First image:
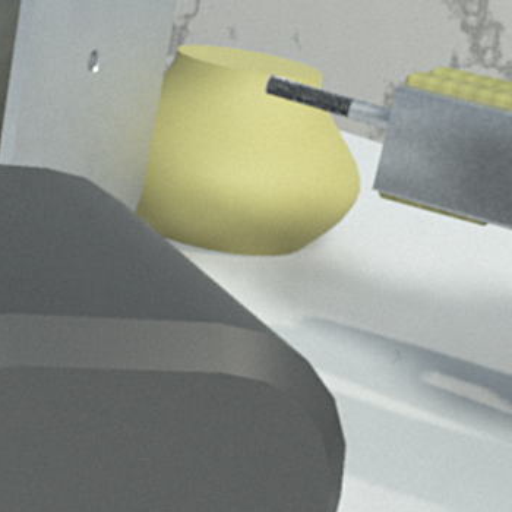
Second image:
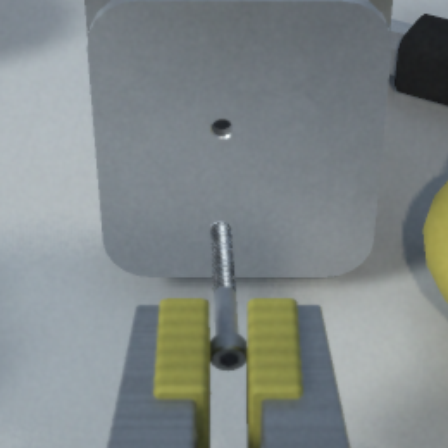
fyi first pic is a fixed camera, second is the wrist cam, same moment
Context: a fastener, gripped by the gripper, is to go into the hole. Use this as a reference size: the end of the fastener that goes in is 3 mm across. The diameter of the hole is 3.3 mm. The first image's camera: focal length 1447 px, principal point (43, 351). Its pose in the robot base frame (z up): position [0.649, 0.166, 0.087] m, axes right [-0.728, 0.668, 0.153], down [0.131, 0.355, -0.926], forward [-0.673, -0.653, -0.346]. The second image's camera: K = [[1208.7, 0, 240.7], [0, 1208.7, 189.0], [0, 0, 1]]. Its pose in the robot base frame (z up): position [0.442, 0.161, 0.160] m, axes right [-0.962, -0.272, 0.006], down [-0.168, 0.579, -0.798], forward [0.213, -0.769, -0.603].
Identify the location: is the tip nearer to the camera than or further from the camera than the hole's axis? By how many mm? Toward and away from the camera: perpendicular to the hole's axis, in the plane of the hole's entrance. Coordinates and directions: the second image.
Nearer, 3 mm

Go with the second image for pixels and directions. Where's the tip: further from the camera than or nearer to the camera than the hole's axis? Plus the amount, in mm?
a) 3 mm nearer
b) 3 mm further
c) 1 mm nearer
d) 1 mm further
a

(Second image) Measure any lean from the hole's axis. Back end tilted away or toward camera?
away

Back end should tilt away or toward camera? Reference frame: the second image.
toward

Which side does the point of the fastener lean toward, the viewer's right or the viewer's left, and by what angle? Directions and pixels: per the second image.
The viewer's left, 3°

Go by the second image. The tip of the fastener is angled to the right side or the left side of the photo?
It is angled to the left side.
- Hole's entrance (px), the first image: (93, 61)
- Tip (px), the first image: (268, 84)
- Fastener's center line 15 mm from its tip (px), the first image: (366, 113)
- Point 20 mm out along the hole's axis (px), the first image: (210, 90)
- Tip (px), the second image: (220, 228)
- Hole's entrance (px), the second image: (222, 128)
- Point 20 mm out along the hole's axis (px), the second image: (221, 206)
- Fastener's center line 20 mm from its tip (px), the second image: (227, 335)
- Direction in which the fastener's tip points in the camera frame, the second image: [-0.05, -0.64, 0.76]
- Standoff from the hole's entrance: 29 mm
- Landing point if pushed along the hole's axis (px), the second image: (221, 112)
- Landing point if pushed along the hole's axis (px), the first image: (96, 42)

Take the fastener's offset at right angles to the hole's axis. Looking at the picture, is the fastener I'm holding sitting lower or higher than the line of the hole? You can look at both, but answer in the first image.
higher

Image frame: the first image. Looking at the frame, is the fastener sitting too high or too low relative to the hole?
Too high
